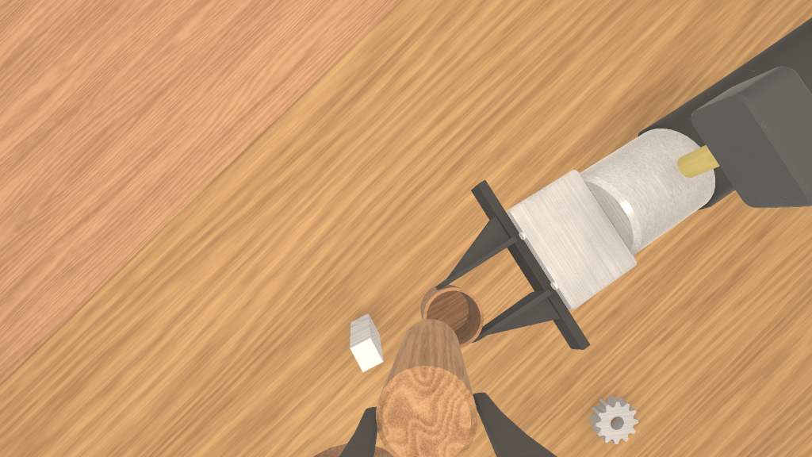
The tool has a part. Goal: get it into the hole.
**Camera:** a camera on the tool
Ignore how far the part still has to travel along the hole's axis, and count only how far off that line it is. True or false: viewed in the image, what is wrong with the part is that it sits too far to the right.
False
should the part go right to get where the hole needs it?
yes
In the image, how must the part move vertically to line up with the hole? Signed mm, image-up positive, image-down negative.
+13.3 mm
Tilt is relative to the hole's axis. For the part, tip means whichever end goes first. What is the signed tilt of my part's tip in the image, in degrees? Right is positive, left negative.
4°
